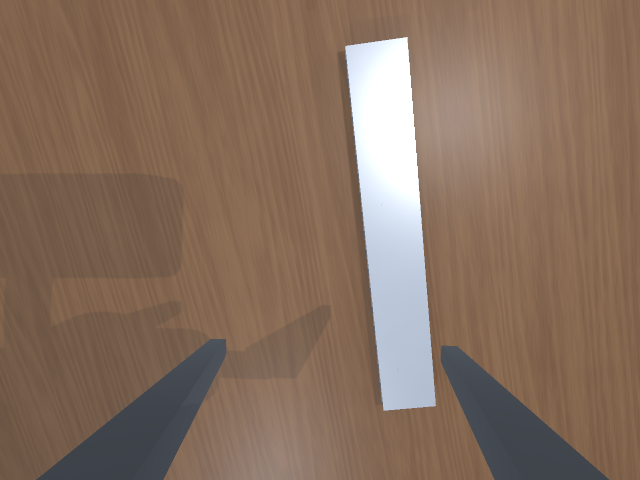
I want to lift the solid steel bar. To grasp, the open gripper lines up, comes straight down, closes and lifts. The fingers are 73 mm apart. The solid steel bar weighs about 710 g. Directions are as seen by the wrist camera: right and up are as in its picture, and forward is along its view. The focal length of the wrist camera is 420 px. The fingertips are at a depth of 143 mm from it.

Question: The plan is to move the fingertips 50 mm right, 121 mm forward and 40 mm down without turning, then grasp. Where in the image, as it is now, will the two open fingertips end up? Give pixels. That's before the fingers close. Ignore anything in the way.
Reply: (347, 361) and (464, 365)

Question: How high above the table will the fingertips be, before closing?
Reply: 8 mm

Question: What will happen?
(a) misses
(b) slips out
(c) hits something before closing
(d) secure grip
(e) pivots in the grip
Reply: e

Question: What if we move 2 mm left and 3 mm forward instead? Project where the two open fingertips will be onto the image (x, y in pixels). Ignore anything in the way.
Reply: (221, 343) and (431, 350)

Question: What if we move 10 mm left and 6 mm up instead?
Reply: (196, 328) and (410, 334)
